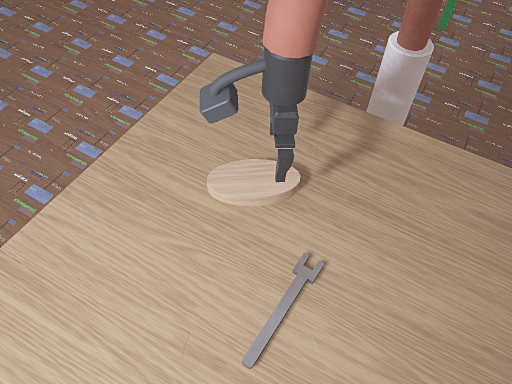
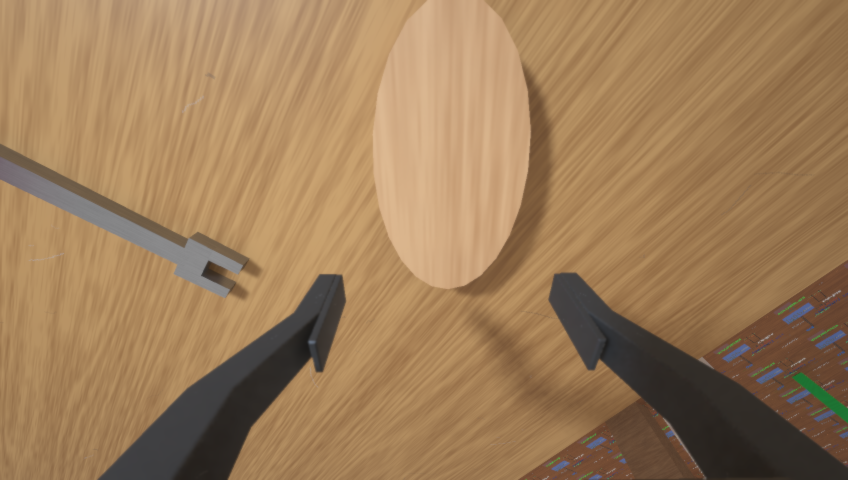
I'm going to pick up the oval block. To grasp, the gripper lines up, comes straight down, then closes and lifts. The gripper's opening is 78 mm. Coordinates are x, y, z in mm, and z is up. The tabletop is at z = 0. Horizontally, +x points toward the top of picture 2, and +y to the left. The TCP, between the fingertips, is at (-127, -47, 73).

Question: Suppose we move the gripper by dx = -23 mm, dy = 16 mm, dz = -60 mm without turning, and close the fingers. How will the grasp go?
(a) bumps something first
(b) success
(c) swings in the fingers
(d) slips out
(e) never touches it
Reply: a
